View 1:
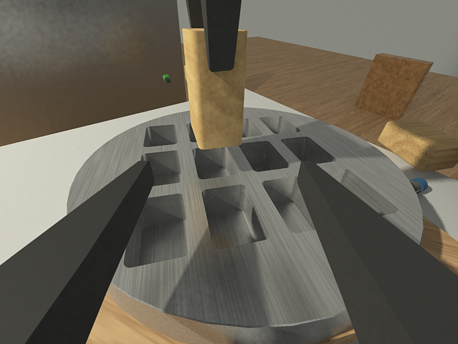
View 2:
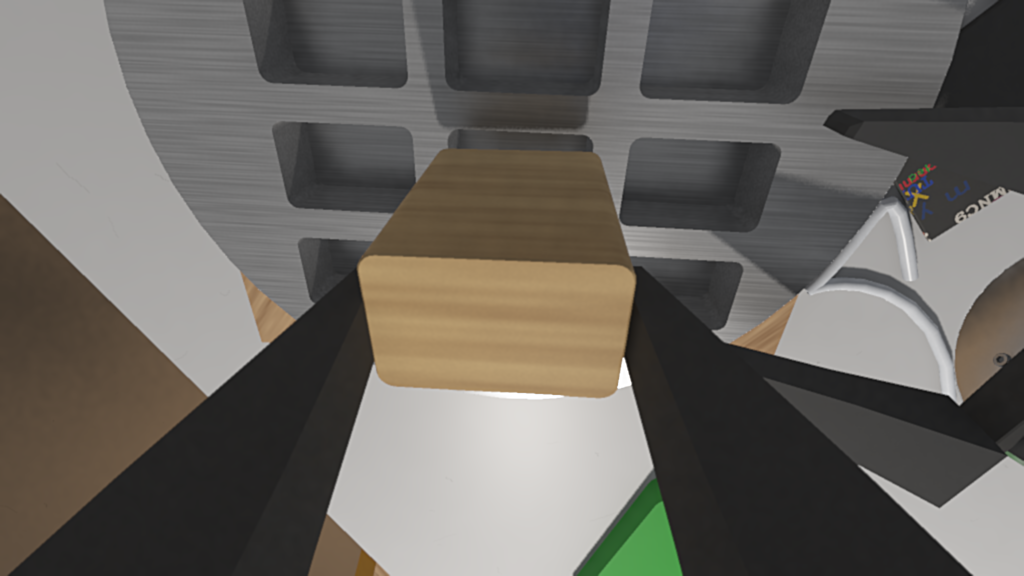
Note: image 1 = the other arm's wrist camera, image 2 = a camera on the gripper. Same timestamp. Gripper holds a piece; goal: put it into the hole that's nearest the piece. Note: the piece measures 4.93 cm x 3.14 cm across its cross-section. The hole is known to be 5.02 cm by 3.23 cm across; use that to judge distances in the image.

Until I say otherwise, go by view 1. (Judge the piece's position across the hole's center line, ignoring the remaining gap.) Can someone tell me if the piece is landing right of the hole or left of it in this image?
It's landing right of it.

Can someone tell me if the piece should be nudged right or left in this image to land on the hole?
It should be nudged left.

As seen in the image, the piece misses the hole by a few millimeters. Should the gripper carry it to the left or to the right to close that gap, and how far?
To the left, 1.4 mm

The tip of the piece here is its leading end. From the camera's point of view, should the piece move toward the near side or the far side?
Toward the far side.

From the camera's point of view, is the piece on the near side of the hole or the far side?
The near side.

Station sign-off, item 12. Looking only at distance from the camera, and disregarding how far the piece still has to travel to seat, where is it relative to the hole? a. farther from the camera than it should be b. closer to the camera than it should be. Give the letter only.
b
